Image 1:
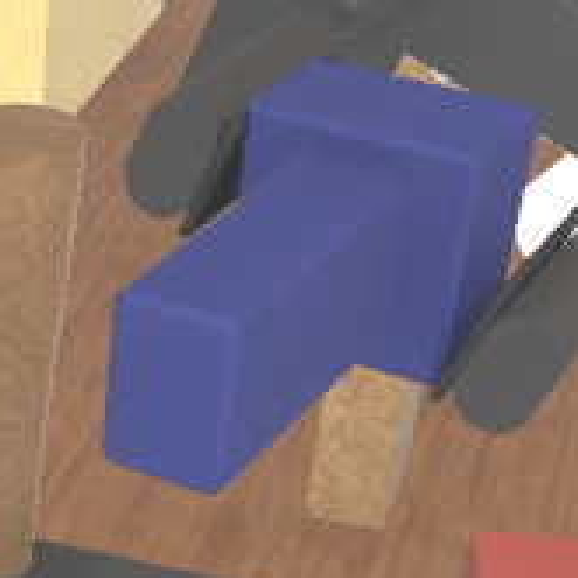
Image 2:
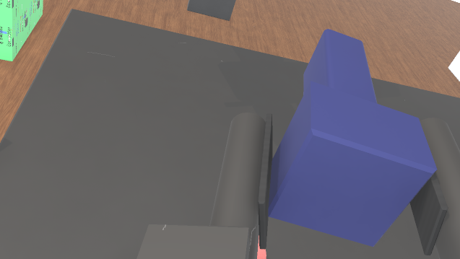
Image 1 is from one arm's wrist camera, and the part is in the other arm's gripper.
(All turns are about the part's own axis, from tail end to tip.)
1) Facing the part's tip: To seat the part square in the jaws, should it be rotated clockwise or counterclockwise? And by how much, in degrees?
clockwise, 20 degrees
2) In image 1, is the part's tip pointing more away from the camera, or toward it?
toward
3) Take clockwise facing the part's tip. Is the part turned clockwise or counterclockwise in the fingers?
counterclockwise
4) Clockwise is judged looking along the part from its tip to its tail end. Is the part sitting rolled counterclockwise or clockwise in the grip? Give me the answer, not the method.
counterclockwise
